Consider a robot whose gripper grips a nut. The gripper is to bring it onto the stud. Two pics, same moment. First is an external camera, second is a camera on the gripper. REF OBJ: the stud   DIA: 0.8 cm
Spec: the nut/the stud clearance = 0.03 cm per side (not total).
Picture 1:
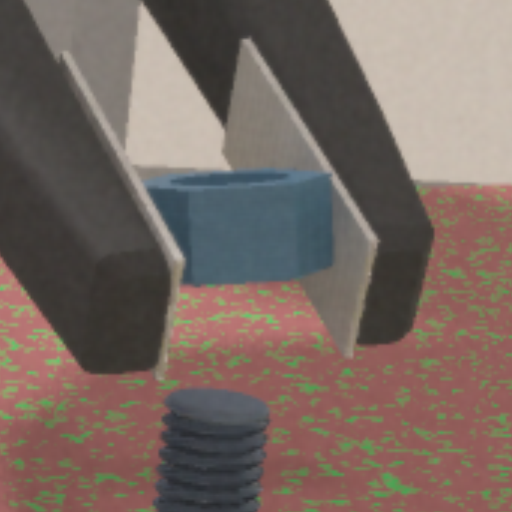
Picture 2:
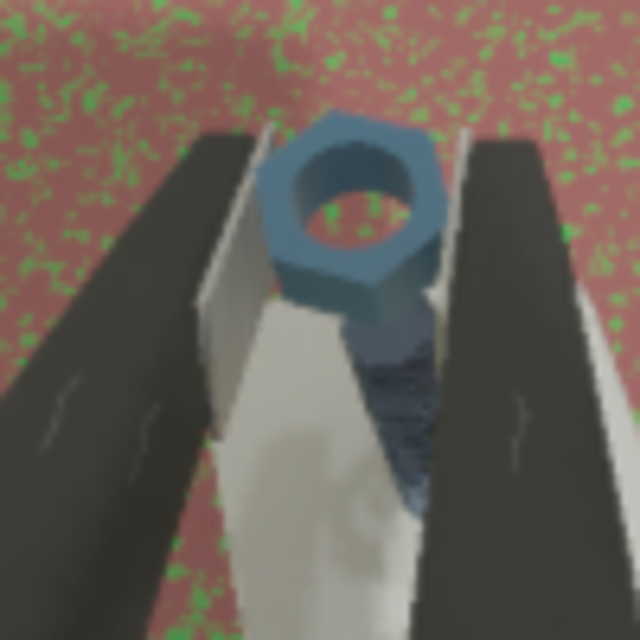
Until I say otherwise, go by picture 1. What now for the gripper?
Tilt the nut's rear end 9 deg right and 6 deg to the near side, pivoting on its lower end. Then slide it straight on.

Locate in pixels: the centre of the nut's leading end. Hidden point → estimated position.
(234, 273)

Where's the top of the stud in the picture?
(218, 401)

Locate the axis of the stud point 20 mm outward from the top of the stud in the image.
(248, 131)

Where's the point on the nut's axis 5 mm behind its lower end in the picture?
(230, 203)

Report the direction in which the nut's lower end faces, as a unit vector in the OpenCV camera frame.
[0.05, 0.99, 0.16]

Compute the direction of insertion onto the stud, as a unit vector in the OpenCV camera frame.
[-0.12, 0.96, 0.25]

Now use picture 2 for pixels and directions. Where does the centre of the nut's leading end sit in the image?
(362, 243)

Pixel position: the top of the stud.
(388, 322)

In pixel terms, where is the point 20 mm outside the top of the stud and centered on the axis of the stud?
(333, 148)

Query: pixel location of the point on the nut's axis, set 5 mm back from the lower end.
(354, 207)

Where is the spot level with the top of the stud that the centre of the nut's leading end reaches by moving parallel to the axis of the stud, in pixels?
(387, 321)

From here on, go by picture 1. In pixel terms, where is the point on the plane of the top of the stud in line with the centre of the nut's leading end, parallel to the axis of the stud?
(219, 402)

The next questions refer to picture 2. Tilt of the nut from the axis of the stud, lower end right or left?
left
